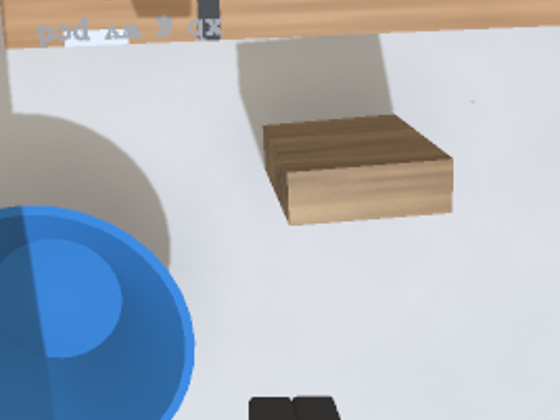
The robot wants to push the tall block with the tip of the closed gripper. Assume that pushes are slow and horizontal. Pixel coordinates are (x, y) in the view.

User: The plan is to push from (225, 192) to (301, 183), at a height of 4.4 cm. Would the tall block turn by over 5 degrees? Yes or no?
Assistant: No
